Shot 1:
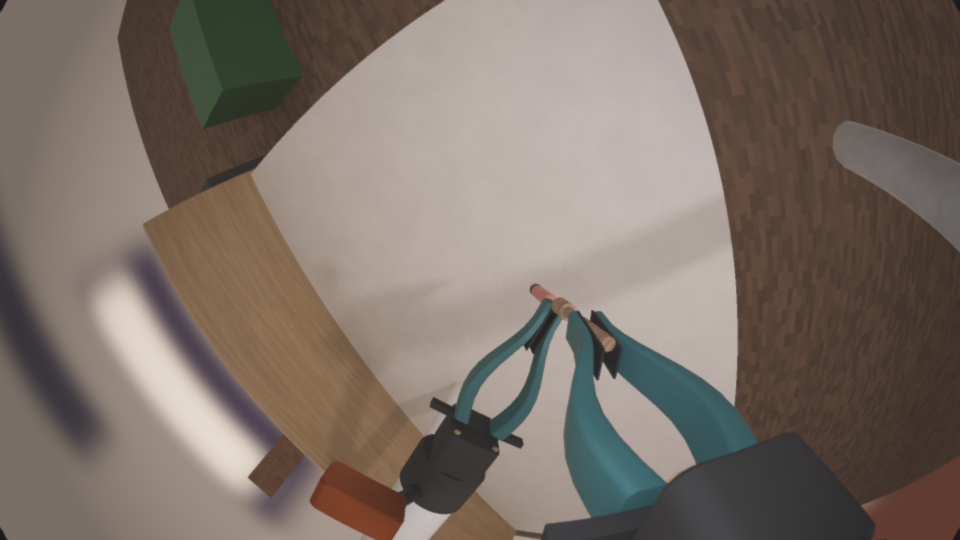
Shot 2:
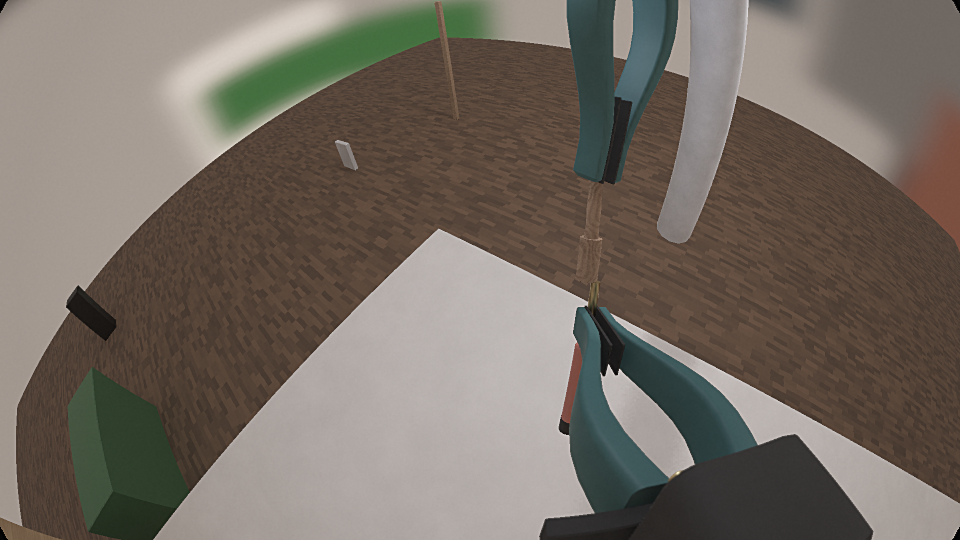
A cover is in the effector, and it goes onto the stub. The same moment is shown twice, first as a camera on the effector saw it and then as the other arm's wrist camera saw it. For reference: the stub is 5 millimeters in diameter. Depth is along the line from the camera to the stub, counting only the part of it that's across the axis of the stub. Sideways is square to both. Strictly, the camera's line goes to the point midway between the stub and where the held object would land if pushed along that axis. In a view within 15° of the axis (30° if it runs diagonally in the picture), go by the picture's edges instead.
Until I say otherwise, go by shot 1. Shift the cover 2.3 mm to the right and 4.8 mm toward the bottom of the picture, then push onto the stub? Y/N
Yes. It's already straight, so go ahead.
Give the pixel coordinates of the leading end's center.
[559, 305]
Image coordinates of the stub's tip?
[562, 312]
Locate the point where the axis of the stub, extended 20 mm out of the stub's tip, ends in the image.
[570, 318]
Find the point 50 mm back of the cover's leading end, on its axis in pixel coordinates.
[581, 323]
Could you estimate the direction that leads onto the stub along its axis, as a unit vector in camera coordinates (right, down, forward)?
[-0.02, -0.10, 1.00]
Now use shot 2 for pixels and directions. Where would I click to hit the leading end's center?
[586, 279]
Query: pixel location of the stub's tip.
[595, 281]
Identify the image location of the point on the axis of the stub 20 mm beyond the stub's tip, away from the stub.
[600, 244]
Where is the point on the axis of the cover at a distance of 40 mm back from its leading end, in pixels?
[594, 203]
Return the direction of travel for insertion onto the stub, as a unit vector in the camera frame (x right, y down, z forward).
[-0.03, 0.95, 0.30]
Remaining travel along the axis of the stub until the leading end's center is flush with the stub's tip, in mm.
0.2 mm
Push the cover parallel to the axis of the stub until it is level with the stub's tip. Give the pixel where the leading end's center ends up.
[586, 279]
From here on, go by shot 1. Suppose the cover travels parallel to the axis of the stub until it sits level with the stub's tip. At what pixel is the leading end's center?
[559, 305]
